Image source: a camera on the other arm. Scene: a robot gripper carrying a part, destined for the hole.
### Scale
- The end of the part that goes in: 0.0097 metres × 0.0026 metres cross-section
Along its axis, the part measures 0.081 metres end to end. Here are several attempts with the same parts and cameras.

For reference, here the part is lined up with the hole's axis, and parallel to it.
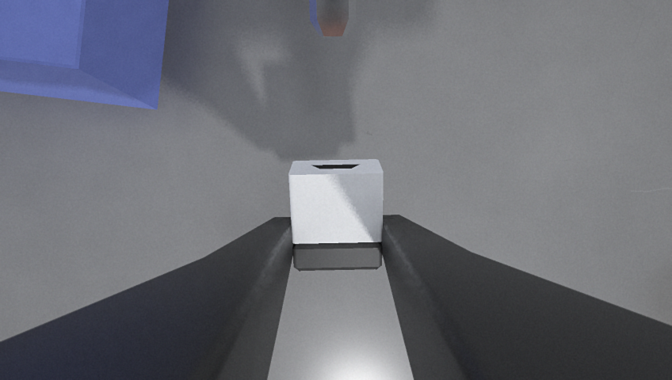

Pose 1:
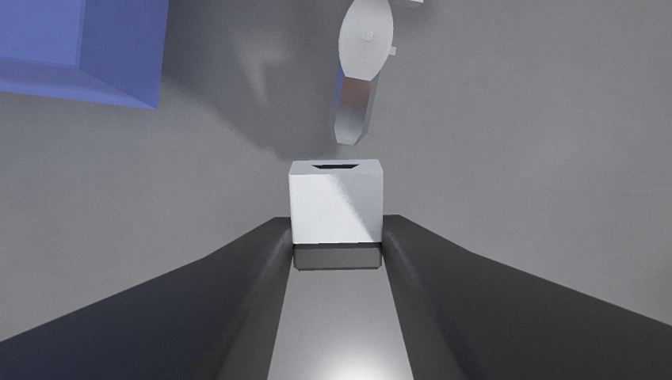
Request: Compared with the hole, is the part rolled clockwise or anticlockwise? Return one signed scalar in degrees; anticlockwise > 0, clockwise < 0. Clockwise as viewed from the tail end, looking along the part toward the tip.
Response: 0

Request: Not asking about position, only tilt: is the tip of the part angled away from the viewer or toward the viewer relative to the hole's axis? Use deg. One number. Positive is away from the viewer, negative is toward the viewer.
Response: 0

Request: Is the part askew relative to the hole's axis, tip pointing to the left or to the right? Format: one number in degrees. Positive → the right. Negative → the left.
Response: -11

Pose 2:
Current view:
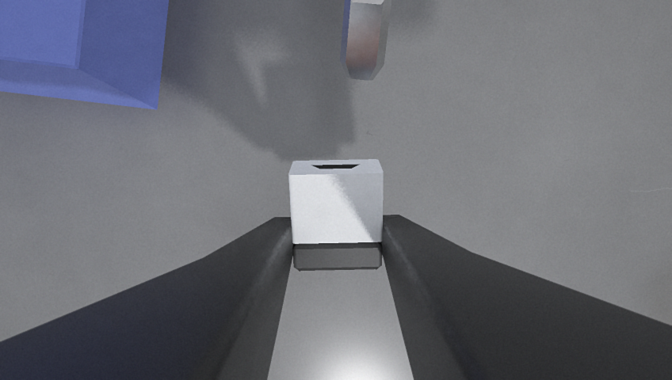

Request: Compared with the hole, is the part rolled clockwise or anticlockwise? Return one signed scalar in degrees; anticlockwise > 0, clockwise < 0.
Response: -8

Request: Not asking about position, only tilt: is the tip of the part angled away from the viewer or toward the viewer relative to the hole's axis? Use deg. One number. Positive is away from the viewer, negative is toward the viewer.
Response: 4

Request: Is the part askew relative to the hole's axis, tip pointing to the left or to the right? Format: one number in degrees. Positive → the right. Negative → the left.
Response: -6

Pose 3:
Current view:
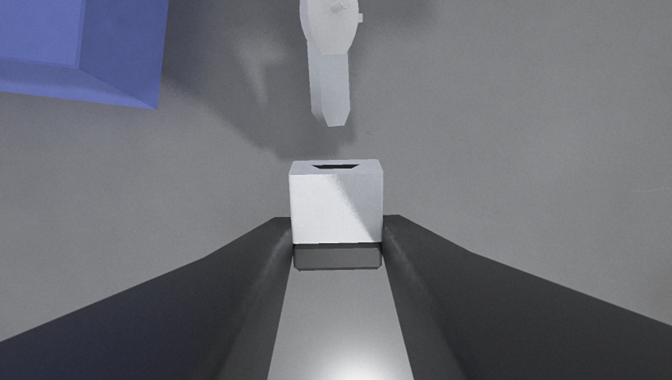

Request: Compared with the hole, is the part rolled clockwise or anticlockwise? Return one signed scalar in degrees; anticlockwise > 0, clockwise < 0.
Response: 20

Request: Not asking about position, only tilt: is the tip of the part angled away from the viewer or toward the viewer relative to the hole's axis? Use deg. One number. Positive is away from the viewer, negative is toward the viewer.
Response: -3

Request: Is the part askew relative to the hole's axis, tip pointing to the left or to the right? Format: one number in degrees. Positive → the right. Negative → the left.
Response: 2

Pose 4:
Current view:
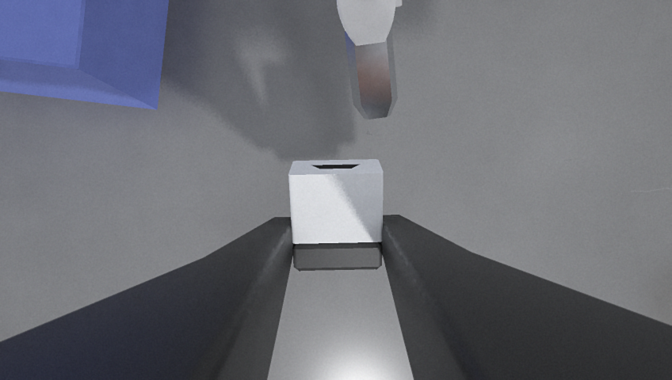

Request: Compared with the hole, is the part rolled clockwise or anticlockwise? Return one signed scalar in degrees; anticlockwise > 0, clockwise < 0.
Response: 0

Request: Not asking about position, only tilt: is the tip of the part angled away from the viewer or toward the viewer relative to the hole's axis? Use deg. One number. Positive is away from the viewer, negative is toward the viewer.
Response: 1

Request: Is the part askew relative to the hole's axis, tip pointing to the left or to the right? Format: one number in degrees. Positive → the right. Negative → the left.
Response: 6

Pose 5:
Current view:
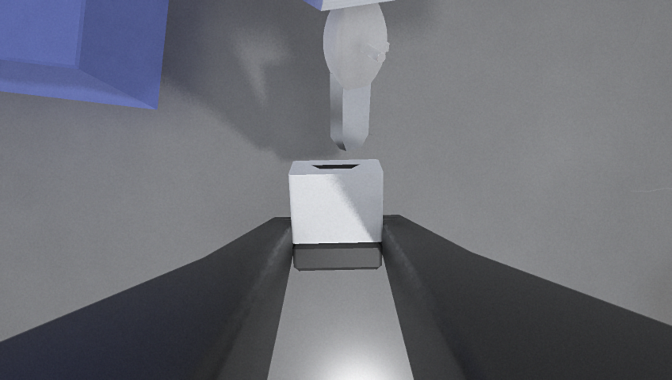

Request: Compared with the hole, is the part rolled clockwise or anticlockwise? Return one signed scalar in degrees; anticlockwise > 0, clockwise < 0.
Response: 27

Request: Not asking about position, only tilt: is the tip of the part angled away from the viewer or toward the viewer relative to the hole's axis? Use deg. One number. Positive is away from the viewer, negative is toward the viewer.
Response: 20

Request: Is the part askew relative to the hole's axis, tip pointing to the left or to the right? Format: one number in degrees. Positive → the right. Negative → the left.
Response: -1

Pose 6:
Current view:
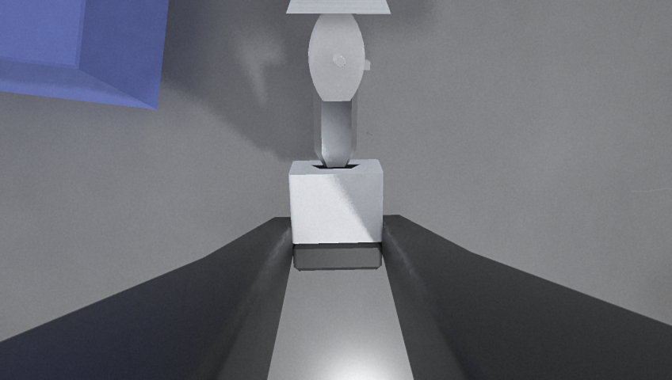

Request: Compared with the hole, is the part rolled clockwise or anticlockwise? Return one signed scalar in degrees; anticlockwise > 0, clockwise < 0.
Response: 5

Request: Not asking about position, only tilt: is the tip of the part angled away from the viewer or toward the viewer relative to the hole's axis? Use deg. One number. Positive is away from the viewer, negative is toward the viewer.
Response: 5

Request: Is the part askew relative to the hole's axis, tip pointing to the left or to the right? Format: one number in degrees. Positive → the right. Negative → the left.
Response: -1

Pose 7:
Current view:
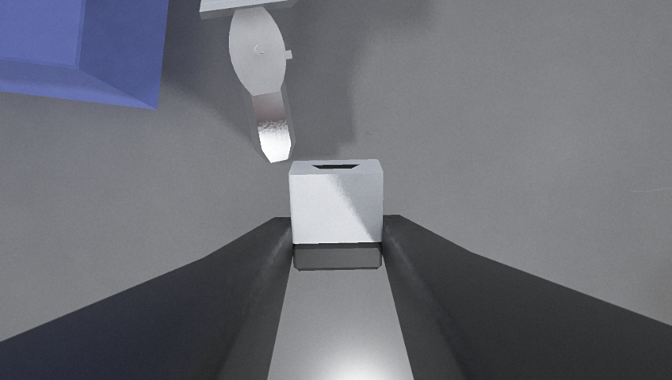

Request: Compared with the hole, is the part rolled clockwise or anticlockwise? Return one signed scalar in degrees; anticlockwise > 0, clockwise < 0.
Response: 14

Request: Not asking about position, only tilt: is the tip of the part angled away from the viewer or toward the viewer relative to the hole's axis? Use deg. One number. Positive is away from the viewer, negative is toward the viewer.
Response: -2

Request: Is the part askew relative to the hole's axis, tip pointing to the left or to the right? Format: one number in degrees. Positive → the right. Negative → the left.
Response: 8
